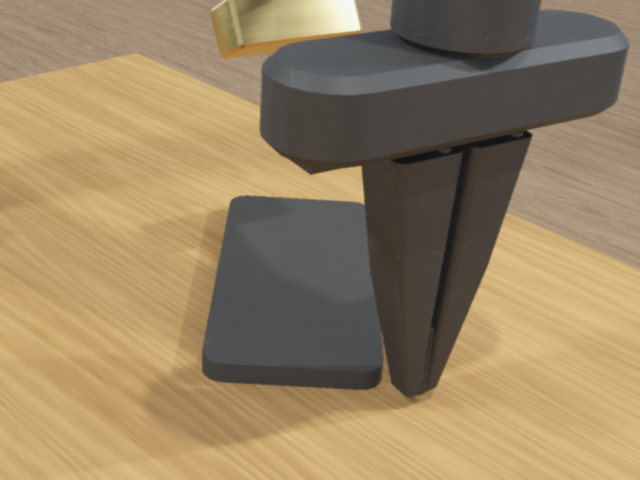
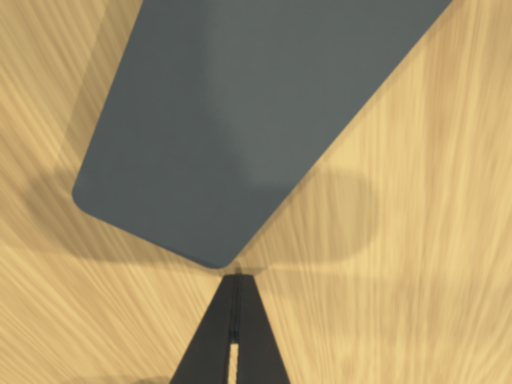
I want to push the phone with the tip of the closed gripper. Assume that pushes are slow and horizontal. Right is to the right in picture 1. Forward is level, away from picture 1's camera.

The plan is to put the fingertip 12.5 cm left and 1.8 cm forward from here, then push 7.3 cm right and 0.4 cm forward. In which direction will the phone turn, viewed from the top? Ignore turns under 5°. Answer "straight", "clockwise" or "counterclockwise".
counterclockwise
